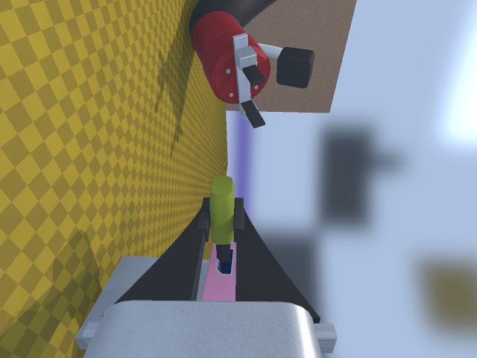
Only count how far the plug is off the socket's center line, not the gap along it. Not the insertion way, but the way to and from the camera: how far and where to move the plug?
2.4 mm closer to the camera
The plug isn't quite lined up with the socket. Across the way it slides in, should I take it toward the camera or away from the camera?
toward
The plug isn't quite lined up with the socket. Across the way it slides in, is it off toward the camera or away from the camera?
away
